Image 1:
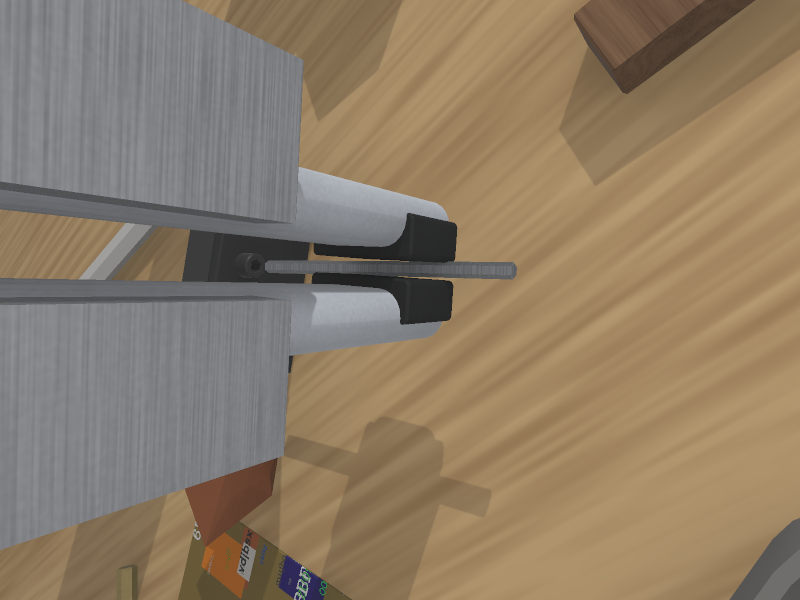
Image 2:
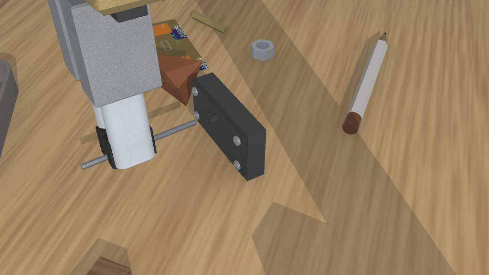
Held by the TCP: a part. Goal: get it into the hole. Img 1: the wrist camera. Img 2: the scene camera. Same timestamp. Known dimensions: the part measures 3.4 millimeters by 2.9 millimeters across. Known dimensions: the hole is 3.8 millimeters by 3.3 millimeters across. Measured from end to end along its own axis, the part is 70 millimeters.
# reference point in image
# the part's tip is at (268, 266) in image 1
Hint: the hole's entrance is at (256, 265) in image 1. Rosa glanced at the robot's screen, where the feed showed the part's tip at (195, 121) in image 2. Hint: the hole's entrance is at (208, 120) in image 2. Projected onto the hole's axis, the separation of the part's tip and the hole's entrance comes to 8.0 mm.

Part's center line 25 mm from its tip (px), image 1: (339, 267)
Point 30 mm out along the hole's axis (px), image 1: (335, 271)
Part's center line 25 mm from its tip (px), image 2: (157, 137)
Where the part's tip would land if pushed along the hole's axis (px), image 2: (207, 117)
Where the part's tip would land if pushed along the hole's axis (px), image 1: (249, 265)
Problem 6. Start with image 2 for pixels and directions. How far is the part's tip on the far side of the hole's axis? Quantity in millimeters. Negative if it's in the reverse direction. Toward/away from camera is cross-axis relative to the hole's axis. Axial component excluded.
-1.5
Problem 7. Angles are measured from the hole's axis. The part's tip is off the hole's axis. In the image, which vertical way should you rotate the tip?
Down
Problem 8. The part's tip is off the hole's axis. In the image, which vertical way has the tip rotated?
Up
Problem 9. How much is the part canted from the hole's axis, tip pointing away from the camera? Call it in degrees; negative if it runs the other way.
2
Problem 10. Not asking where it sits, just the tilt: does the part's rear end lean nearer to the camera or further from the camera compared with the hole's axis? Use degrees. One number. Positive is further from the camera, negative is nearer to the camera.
-2
